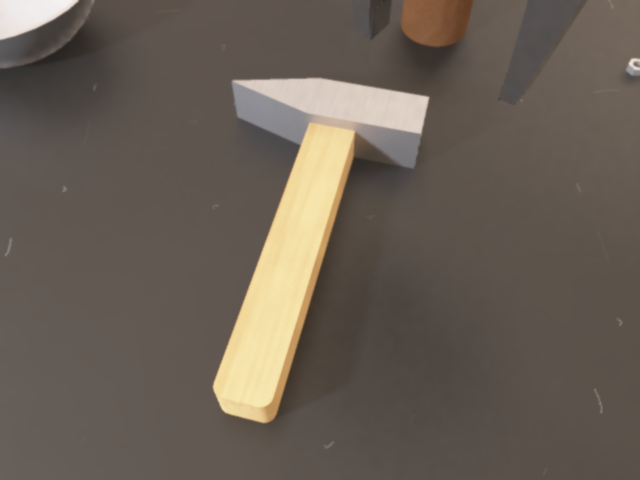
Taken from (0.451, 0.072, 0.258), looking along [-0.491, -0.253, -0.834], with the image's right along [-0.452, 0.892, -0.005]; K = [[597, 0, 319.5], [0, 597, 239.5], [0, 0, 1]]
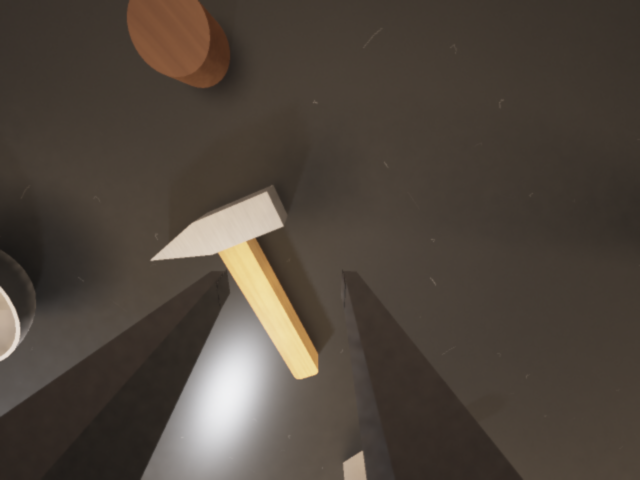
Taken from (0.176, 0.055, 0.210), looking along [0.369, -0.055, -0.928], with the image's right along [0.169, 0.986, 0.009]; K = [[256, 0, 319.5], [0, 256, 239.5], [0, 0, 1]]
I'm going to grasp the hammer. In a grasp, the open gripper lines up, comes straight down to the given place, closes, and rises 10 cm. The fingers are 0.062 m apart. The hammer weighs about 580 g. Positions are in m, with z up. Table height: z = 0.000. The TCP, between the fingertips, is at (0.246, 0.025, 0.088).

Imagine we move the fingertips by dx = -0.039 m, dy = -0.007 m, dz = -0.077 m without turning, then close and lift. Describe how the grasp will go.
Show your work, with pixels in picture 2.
Open fingertips: (237, 187) and (317, 188)
Their height above the table: 0.011 m
Way in: clear.
The fingers overlap it by 0.017 m from their tips.
They only catch its edge, so the first finger pushes it aside.
Answer: A finger catches its edge, and pushes it aside.
